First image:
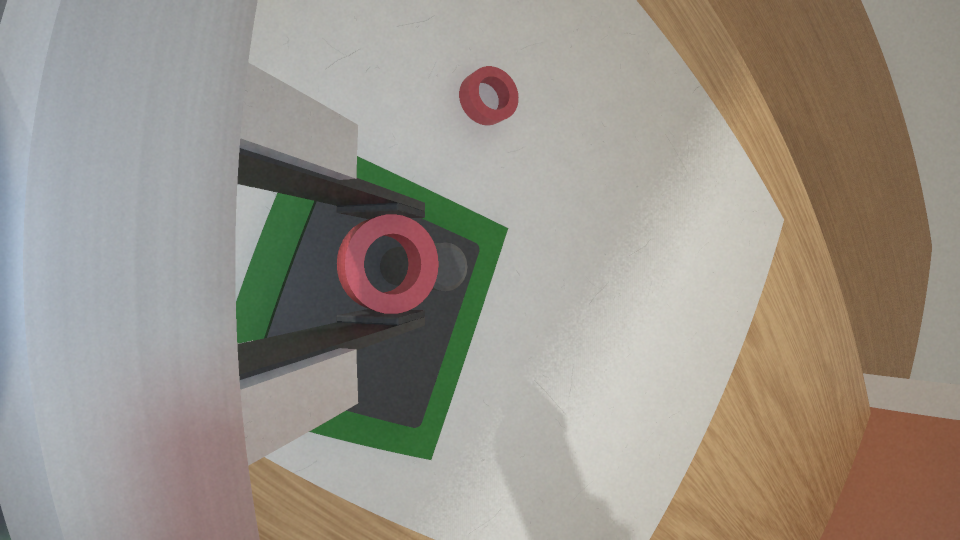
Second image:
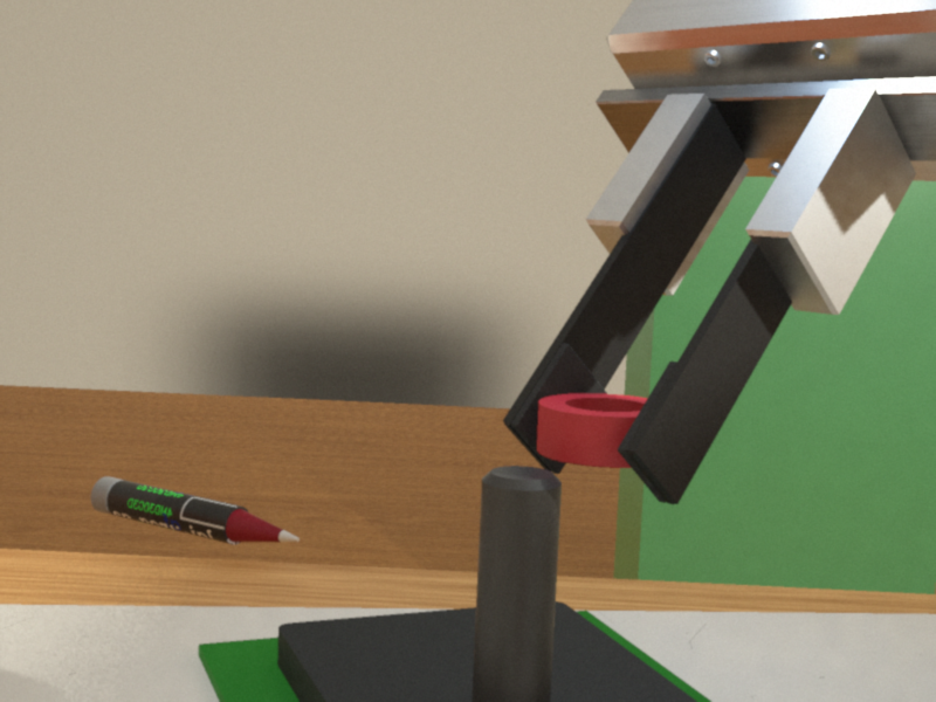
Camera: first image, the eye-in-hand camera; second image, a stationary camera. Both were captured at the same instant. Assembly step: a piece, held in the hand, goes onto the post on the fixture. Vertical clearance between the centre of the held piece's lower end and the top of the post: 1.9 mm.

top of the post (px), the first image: [447, 266]
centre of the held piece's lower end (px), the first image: [381, 263]
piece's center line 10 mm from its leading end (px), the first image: [391, 264]
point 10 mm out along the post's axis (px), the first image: [459, 267]
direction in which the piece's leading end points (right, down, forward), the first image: [-0.48, 0.00, 0.88]
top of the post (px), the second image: [522, 472]
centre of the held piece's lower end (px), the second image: [604, 453]
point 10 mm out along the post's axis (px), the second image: [524, 430]
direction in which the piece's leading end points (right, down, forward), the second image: [-0.03, 0.99, 0.13]
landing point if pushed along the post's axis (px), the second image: [603, 461]
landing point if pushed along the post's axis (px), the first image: [380, 263]
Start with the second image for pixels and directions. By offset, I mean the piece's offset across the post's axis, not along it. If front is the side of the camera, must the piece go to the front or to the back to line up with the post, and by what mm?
To the front, 18.6 mm.
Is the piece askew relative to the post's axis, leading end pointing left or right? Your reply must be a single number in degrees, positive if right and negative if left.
1
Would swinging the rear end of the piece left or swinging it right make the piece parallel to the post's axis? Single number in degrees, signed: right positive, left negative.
1
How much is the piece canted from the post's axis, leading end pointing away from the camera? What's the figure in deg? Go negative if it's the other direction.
0
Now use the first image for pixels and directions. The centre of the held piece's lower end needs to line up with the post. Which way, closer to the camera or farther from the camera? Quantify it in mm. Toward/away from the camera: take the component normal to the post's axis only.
26.7 mm farther
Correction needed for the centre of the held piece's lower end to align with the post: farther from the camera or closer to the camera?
farther
